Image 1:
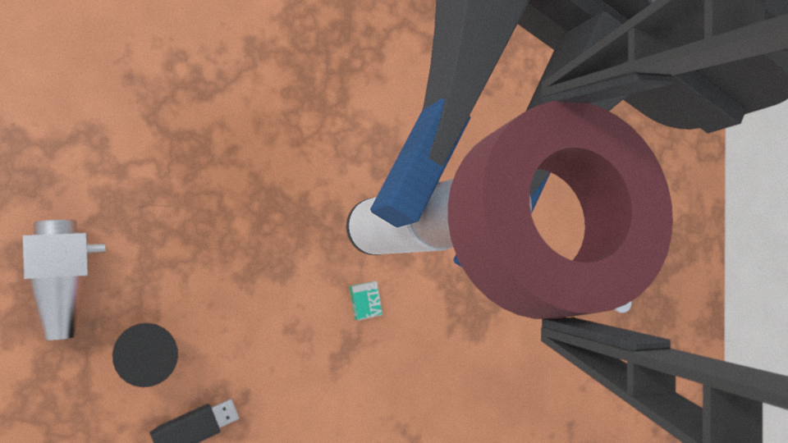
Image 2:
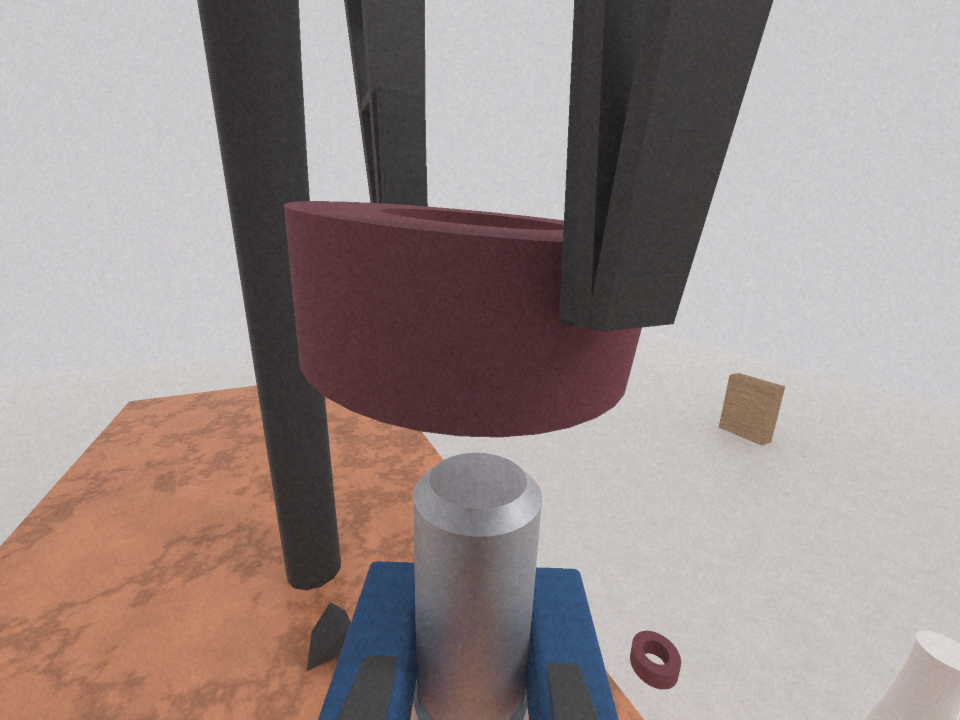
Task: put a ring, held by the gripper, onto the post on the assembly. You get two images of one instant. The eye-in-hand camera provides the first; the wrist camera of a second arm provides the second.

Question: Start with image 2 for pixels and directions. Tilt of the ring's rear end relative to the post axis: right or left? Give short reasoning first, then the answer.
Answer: Leading end at [467, 350]
10 mm back along its center line: [473, 269]
If it were straight, that would be at [469, 268]
The difference has a component of 4.9 px right
At about 8.63 px/mm, that's 4.9 / 8.63 = 0.6 mm
Its rear end leans asin(0.6 / 10) = 3° that way, so its leading end points left
=> Right

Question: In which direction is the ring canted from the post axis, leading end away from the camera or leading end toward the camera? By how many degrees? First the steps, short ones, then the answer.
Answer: If it were straight, the ring would be seen about 75° from end-on
It's seen about 68° from end-on
Its rear end leans 75 - 68 = 7° toward the camera, so its leading end points away from the camera
=> 7 degrees away

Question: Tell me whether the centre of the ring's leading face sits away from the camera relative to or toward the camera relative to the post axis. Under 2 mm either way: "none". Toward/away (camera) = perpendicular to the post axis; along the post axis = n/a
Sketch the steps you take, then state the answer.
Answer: Image 2: leading end at [467, 350], post at [478, 477]
Image 1: leading end at [538, 220], post at [502, 205]
Let g be the gap along the axis, d the offset away from image 2's camera, and s the offset to the right in image 2
s ≈ -1.9 mm
In image 2 it looks 15.1 mm out along the axis: 0.84 g + 0.55 d + 0.01 s = 15.1
In image 1 it looks 6.3 mm out along the axis: 0.45 g - 0.55 d - 0.7 s = 6.3
Solving: g = 15.6 mm, d = 3.7 mm
=> Away
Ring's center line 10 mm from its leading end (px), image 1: [565, 210]
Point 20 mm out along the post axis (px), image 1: [549, 197]
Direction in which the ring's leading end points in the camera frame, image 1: [-0.32, 0.18, 0.93]
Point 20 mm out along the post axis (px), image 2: [483, 322]
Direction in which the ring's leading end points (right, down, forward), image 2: [-0.09, 0.92, 0.39]
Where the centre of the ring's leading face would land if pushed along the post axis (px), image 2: [464, 461]
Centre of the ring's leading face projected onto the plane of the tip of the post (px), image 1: [501, 224]
